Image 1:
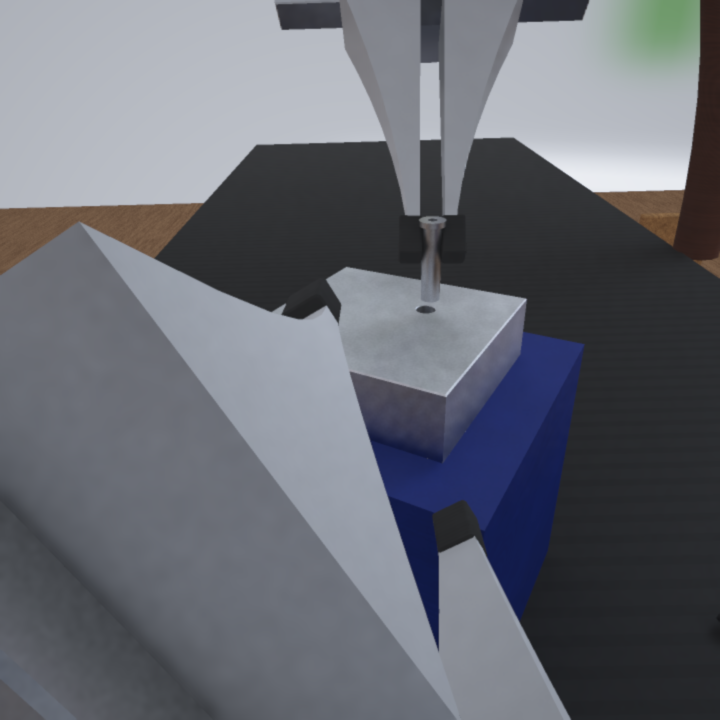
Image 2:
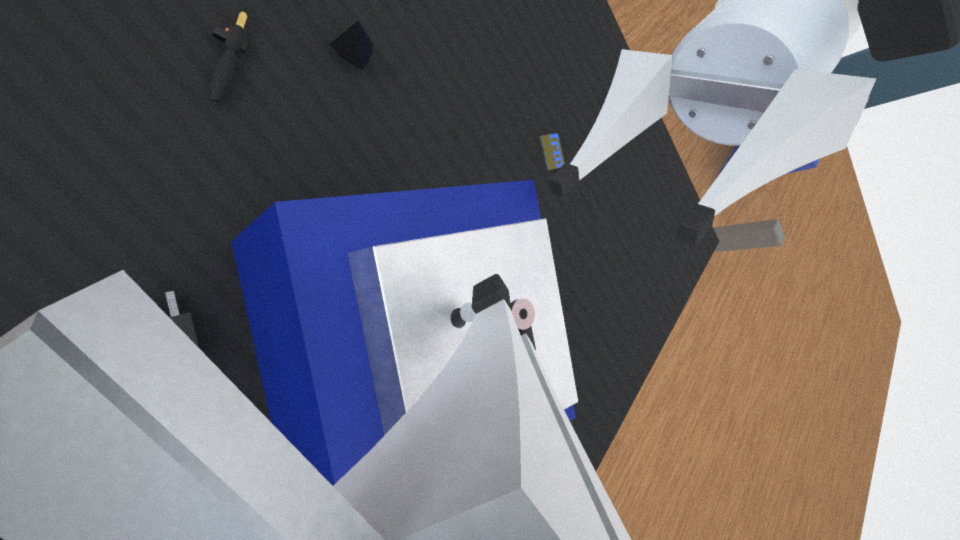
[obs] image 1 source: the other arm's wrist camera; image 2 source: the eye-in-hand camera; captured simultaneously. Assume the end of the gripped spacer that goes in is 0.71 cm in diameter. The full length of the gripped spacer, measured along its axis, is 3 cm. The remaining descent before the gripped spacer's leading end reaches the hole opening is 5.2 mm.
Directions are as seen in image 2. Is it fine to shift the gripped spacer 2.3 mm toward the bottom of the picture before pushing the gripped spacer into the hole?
Yes. It's already straight, so go ahead.
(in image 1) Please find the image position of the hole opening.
(425, 309)
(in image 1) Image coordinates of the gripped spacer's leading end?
(430, 298)
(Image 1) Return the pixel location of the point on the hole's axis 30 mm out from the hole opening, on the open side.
(428, 233)
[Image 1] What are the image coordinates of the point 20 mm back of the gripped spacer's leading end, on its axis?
(431, 247)
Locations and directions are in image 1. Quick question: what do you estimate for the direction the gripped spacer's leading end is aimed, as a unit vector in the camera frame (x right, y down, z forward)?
[0.03, 0.87, 0.49]
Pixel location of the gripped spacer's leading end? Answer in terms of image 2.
(468, 312)
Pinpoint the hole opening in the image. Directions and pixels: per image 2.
(459, 317)
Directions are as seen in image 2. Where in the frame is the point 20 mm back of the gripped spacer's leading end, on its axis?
(502, 313)
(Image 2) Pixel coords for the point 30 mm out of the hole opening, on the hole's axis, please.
(510, 320)
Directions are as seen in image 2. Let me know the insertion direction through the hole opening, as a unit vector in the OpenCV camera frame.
[-0.58, 0.06, 0.81]
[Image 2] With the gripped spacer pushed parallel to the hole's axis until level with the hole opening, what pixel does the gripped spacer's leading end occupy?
(460, 311)
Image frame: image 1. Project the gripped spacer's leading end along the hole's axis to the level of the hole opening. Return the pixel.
(429, 311)
